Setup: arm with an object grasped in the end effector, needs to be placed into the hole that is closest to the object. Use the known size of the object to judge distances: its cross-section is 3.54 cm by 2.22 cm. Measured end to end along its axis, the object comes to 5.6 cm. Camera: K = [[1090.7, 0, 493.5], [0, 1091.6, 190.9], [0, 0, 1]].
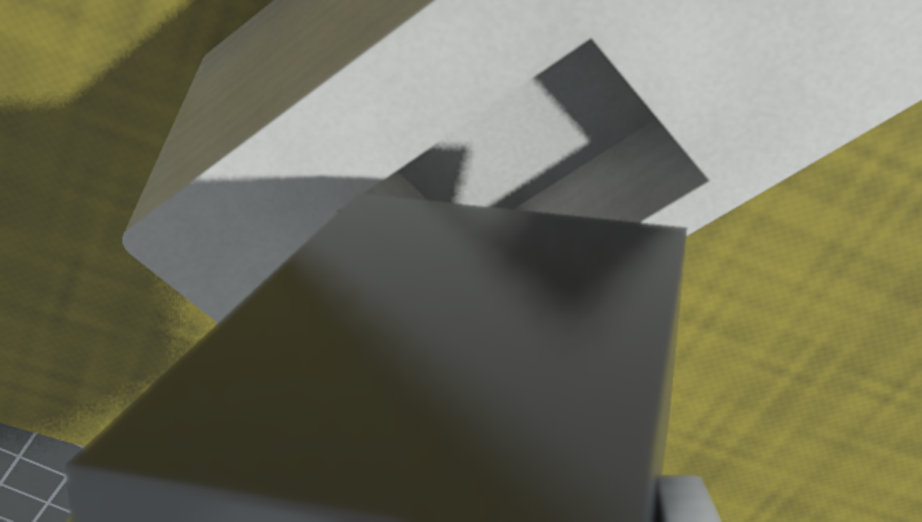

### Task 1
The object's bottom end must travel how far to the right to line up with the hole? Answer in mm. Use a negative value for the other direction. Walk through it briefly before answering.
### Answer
Tip at (514, 304), hole at (521, 196)
Gap along the axis ≈ 13.6 mm
Pushed straight in, it lands at (513, 228)
Its miss has a component of 9.3 px to the left
Scale that way ≈ 8.47 px/mm
Offset = 9.3 / 8.47 = 1.1 mm
So: 1.1
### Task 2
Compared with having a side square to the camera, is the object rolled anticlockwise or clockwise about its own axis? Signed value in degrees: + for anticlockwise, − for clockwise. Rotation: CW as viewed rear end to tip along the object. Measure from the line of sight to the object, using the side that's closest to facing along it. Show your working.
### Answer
Across its tip, its midline runs from (363, 286) to (674, 323)
Square to the camera, that would run from (374, 234) to (658, 376)
So it's rolled about 22° anticlockwise
So: 22
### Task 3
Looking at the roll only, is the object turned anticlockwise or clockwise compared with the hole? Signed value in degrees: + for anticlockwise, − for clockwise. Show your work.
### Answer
Across its tip, its midline runs from (363, 286) to (674, 323)
Matched to the hole, that would run from (395, 376) to (646, 225)
So it's rolled about 38° clockwise
So: -38
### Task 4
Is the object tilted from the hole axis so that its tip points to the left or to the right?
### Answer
Right
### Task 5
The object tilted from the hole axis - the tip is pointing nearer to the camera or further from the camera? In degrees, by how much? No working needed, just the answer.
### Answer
18 degrees further
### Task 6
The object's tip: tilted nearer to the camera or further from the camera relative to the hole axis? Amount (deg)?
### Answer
18 degrees further
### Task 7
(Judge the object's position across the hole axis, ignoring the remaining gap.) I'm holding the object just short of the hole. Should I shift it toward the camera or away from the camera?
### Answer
I should shift it toward the camera.
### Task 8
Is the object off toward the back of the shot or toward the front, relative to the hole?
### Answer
Toward the back
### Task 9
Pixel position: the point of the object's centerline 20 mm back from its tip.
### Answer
(472, 391)
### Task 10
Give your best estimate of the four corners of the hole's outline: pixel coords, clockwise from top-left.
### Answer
(336, 211), (591, 37), (710, 180), (463, 327)
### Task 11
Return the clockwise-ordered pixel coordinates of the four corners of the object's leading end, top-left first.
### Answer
(363, 196), (683, 229), (666, 413), (364, 371)
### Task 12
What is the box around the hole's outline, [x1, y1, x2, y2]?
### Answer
[336, 37, 710, 327]
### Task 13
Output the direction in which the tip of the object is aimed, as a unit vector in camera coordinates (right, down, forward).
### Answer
[0.21, -0.30, 0.93]
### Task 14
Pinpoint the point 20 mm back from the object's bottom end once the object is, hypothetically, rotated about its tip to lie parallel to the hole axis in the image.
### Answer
(517, 446)
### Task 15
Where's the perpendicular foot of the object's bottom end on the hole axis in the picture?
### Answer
(524, 271)
